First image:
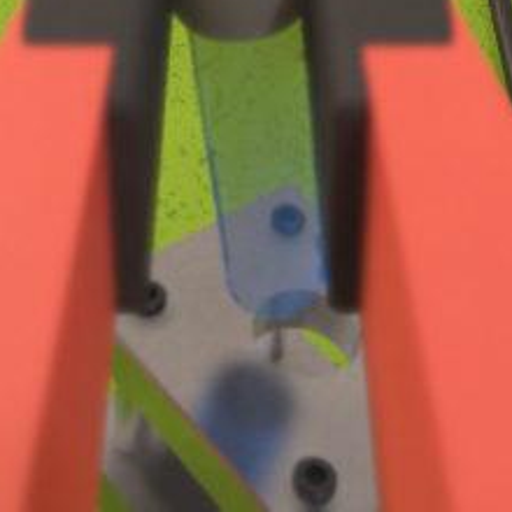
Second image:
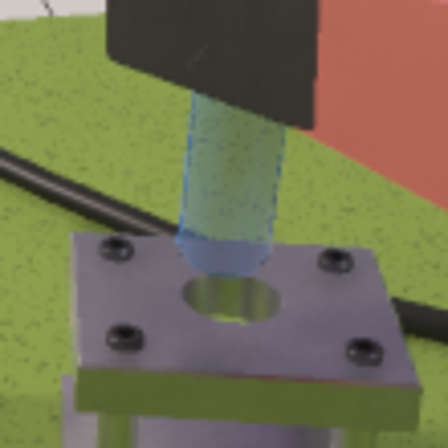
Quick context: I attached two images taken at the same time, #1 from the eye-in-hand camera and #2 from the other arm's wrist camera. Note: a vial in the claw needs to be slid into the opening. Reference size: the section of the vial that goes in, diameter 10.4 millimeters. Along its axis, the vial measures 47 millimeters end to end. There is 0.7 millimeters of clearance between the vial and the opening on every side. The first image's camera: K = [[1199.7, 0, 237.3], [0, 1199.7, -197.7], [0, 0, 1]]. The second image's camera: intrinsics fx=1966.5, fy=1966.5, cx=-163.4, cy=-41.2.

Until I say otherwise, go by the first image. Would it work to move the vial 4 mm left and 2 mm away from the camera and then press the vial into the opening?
Not yet. That move goes the wrong way. Swing the vial's upper end 10 degrees right and 11 degrees away from the camera, pivoting on its tip. Shift the vial 4 mm right and 2 mm away from the camera. Then push it straight in.
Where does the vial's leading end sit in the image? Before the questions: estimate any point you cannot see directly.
(276,278)
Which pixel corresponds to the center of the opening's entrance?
(306,331)
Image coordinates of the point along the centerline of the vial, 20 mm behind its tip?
(260,149)
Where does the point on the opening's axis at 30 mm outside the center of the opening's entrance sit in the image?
(349,109)
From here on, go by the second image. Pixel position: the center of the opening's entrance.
(231,297)
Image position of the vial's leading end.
(222,250)
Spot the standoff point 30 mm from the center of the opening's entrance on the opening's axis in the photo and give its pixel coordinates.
(253,62)
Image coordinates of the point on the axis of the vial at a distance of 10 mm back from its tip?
(230,184)
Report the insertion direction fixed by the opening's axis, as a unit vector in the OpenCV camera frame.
[-0.01, 0.94, 0.34]
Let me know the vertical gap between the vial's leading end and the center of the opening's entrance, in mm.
8
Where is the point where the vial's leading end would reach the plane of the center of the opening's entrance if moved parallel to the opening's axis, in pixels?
(217,313)
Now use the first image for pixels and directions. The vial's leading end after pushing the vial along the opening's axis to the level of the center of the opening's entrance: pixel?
(266,335)
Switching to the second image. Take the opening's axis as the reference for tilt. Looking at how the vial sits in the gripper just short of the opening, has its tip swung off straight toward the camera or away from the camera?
Its tip has swung 15° away from the camera.
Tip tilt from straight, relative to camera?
15° away from the camera.
